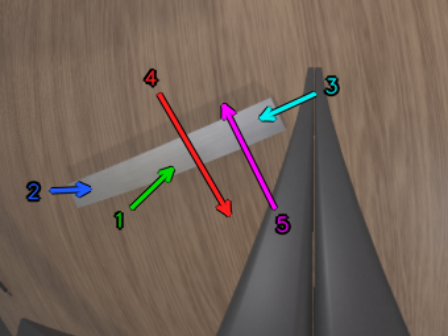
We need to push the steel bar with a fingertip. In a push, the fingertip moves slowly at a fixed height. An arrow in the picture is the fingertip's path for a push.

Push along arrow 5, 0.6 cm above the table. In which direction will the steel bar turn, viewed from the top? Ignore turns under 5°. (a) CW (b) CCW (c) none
b
